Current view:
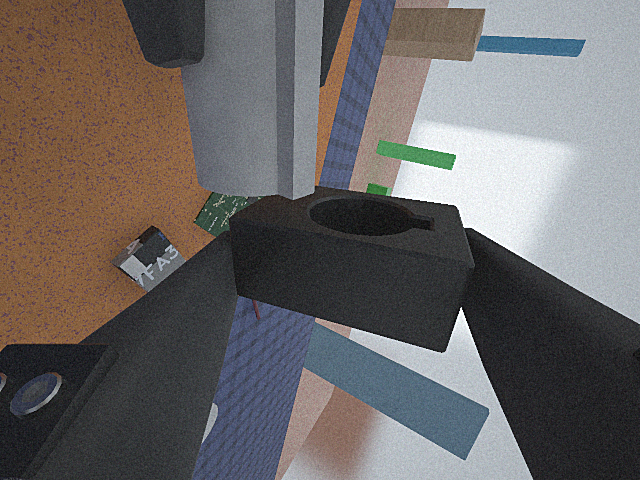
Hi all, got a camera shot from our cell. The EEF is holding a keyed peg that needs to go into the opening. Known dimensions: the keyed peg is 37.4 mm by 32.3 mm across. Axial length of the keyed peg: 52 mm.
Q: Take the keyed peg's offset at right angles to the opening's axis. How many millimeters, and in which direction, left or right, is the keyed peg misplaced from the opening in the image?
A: 34 mm, left
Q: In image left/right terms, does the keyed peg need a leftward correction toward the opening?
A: No
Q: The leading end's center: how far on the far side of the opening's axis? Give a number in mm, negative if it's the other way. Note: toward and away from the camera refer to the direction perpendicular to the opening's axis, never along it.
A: 1
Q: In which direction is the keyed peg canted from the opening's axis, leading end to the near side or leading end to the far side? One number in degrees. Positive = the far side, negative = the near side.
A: 2
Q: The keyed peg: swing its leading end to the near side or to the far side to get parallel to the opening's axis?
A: near side
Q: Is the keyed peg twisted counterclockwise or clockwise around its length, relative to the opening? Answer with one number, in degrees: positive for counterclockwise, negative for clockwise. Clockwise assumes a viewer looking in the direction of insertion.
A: -21
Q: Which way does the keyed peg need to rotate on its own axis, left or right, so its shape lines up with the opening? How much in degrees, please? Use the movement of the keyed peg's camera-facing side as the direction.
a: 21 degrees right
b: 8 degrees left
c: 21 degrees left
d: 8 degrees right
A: a
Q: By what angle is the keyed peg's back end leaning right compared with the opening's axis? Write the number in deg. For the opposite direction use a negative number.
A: 1
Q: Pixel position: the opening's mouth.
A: [360, 212]
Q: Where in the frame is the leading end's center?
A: [253, 178]
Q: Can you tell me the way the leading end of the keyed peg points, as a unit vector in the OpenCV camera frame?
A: [-0.05, 0.88, 0.48]
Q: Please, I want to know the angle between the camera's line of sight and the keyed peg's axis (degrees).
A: 73
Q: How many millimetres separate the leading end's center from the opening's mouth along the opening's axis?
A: 10 mm
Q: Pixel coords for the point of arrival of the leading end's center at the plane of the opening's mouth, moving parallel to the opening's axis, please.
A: [255, 207]
